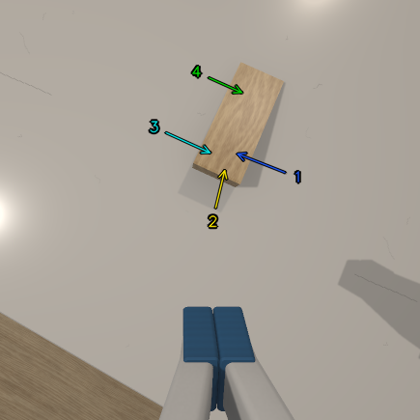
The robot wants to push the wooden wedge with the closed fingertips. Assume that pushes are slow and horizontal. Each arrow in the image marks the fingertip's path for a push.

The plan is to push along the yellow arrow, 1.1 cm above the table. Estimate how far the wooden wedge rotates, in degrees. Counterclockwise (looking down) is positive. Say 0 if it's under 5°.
0
